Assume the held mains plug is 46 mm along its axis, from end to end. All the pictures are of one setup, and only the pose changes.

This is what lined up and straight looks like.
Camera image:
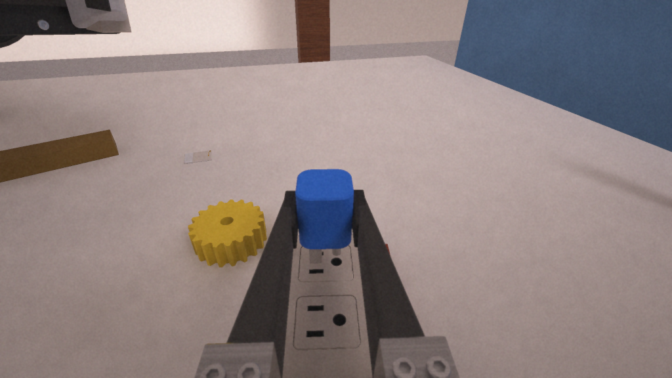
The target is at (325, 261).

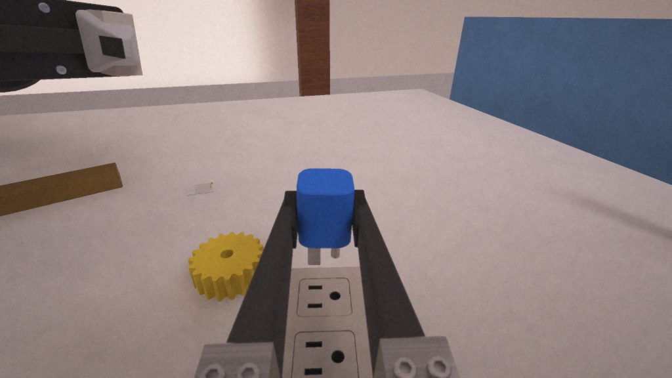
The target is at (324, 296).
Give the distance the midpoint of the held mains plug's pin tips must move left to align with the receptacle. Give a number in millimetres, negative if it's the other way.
0.3
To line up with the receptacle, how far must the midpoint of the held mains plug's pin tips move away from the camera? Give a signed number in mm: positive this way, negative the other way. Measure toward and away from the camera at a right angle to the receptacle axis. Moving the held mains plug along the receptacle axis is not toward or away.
-5.5
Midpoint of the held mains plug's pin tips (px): (324, 256)

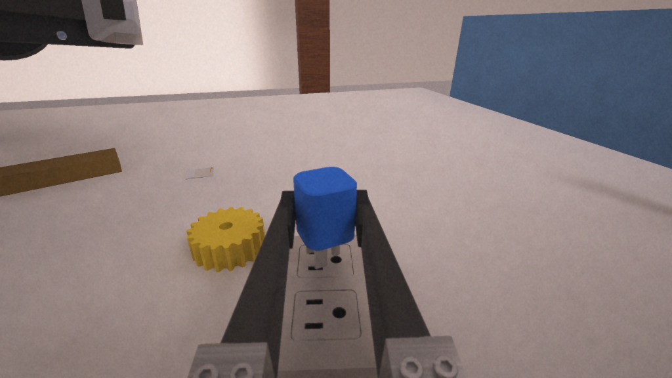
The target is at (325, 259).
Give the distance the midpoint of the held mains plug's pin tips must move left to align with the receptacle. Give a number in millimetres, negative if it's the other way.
0.1
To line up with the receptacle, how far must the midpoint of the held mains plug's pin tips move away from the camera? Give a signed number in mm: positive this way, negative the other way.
2.4
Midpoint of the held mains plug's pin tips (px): (325, 256)

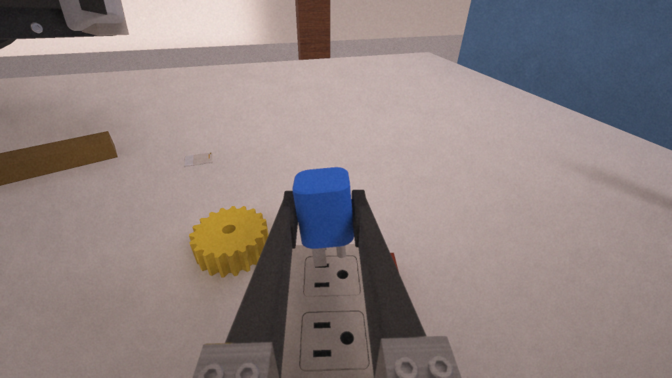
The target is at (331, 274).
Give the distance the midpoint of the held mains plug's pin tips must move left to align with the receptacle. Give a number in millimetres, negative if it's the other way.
-0.5
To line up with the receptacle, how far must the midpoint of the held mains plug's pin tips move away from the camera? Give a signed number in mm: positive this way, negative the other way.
-4.0
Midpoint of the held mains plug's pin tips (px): (330, 256)

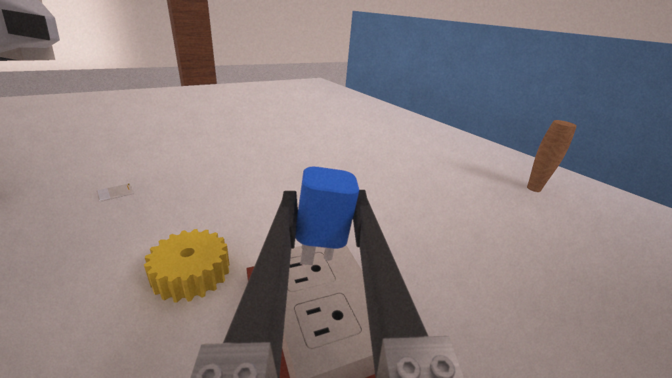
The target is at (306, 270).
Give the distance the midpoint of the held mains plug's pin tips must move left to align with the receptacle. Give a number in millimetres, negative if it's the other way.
5.1
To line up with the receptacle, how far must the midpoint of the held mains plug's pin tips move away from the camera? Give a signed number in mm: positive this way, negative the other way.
14.6
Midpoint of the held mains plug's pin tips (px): (316, 257)

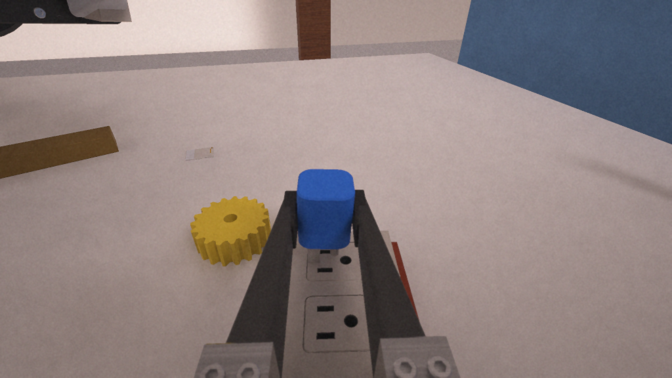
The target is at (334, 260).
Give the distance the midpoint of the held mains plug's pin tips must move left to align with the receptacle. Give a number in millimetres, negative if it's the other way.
-5.9
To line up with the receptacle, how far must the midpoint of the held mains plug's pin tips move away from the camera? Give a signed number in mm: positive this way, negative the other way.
-4.5
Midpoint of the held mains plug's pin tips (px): (323, 253)

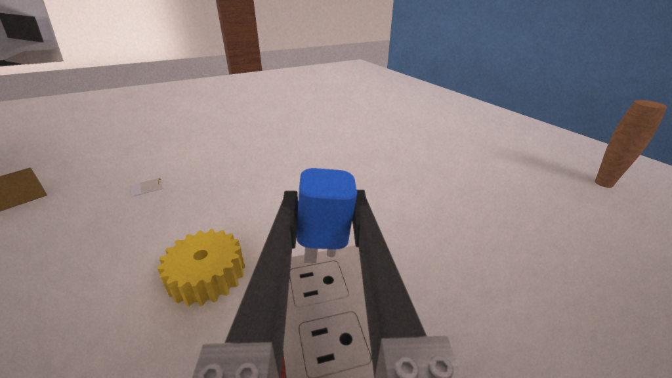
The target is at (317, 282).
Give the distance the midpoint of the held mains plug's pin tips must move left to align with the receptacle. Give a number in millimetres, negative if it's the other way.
1.7
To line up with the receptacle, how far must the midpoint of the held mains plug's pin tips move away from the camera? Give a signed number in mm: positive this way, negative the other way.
-5.5
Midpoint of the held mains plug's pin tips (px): (320, 254)
